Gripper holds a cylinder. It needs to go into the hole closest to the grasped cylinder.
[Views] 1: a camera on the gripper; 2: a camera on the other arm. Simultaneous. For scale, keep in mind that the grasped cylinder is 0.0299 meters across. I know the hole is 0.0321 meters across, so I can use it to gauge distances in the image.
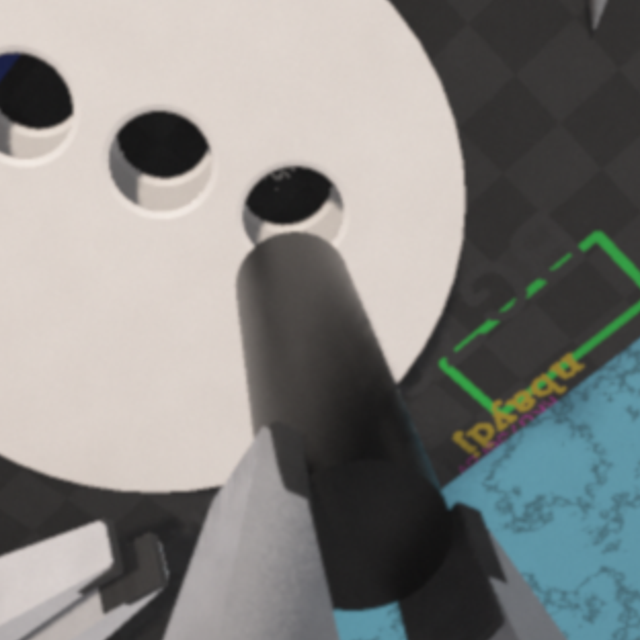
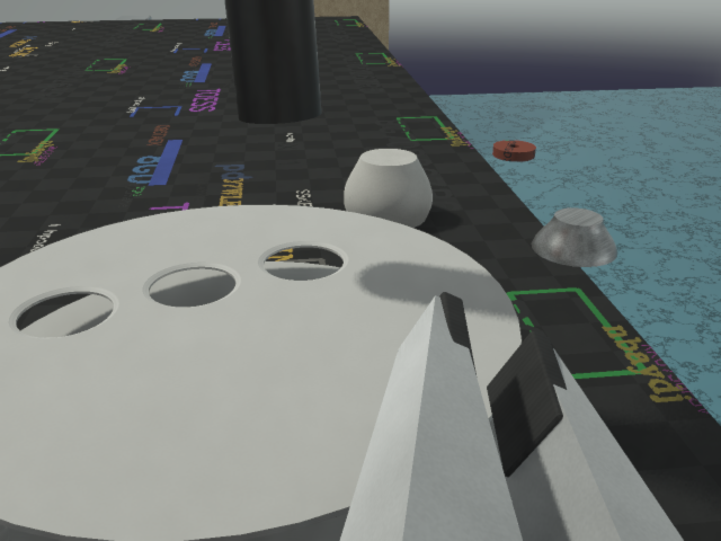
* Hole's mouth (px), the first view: [293, 216]
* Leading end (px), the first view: [292, 286]
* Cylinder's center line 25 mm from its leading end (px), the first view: [302, 323]
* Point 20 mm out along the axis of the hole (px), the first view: [298, 241]
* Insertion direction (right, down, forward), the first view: [0.01, -0.53, 0.84]
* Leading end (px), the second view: [280, 115]
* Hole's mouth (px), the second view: [303, 259]
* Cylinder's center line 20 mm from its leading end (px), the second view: [274, 57]
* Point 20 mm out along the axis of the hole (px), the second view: [301, 213]
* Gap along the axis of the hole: 58.5 mm
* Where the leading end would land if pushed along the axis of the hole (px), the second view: [288, 261]
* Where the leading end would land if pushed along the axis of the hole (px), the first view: [277, 205]
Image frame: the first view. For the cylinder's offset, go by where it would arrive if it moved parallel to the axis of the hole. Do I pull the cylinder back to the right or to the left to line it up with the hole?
right
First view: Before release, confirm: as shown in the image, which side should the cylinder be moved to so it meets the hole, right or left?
Right
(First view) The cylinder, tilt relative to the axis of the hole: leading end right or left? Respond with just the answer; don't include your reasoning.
Left
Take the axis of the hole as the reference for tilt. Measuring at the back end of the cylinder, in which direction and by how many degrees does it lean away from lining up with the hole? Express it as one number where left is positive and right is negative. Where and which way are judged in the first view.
-2°
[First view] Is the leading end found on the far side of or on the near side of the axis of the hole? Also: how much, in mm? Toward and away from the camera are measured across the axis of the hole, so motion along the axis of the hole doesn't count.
4.6 mm to the near side
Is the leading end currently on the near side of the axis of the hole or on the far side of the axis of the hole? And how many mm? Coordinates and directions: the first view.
4.6 mm to the near side
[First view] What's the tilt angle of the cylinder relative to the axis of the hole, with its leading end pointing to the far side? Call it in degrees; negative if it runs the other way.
+4
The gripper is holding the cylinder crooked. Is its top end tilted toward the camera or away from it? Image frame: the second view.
away
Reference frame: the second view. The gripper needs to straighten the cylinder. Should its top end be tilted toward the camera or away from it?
toward
